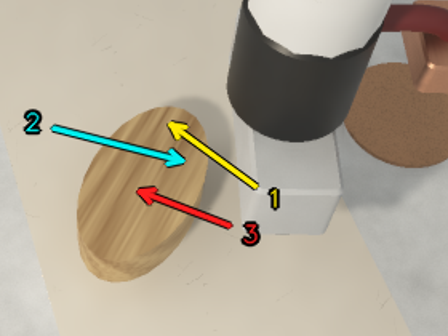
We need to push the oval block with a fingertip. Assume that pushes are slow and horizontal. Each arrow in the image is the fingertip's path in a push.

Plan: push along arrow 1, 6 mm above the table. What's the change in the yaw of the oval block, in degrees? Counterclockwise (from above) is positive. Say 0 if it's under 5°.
32

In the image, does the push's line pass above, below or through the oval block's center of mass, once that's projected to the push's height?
Above it

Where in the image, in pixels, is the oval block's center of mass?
(142, 192)

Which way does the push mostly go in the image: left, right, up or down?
left

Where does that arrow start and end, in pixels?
From (255, 186) to (171, 124)
